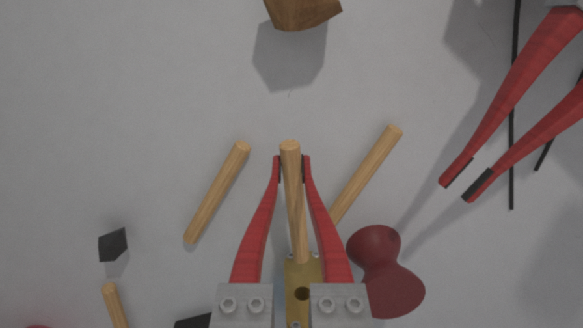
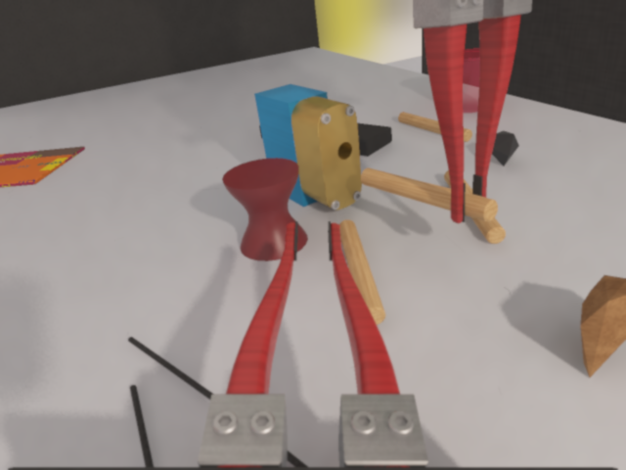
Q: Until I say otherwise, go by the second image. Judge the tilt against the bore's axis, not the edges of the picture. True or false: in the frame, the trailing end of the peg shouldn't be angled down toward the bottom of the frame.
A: False
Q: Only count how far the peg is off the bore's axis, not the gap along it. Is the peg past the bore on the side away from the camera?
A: Yes
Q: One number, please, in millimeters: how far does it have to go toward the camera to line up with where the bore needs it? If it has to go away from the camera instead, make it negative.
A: +6.0 mm
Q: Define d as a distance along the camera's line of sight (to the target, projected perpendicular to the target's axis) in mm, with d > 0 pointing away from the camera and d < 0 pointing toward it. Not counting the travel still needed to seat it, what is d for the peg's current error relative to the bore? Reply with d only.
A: 6.0
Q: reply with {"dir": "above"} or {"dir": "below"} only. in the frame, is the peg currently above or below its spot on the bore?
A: {"dir": "below"}
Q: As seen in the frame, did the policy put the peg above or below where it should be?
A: Below
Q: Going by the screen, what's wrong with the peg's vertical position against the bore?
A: It's low
